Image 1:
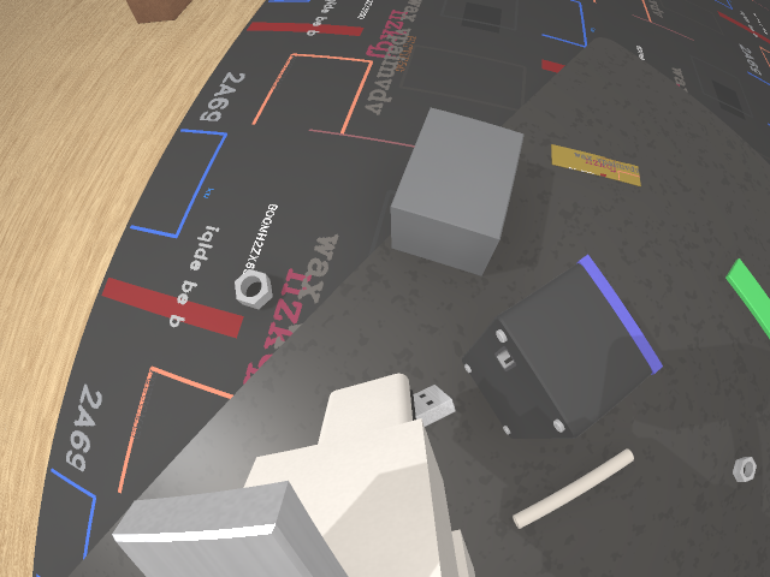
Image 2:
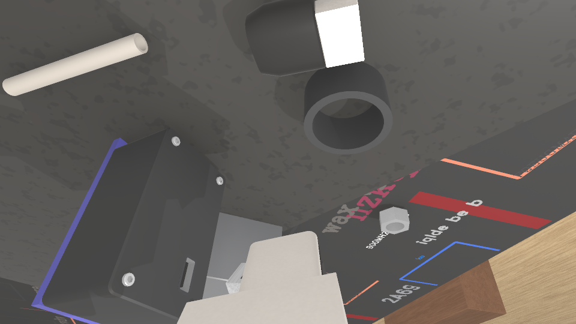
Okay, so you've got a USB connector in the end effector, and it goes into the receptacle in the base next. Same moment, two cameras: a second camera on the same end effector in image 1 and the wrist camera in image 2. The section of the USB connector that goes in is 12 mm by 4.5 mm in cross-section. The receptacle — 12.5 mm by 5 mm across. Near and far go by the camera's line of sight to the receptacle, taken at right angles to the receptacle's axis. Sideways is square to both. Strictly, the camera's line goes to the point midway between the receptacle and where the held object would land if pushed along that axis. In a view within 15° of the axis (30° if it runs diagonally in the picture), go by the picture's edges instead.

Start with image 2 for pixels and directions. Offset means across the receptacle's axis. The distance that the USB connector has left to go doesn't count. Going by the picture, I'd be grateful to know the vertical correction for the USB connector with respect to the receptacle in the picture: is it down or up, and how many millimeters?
Up, 4 mm
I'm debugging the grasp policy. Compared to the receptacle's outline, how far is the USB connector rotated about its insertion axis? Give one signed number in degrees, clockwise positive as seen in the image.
34°
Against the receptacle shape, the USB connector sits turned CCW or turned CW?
CW
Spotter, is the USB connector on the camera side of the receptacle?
Yes
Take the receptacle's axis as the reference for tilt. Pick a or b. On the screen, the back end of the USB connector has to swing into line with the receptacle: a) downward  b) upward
b
